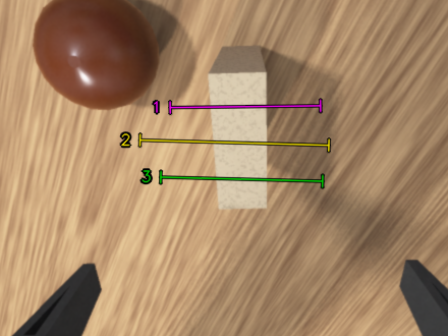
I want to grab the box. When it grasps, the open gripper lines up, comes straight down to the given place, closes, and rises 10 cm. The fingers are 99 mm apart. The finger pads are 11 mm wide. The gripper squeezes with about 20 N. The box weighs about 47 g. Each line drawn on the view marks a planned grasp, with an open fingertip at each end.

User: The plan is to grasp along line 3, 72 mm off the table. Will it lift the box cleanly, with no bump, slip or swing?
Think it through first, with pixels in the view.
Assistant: Open fingertips: [160, 177] and [322, 181]
Way in: clear.
The fingers overlap it by 27 mm from their tips.
Width at the pads: 26 mm
Once gripped, the pads press on it head-on.
Weight: about 47 g
Center of mass: [241, 116], 34 mm horizontally from the middle of where it's gripped
The pads can hold that.
Answer: Yes.
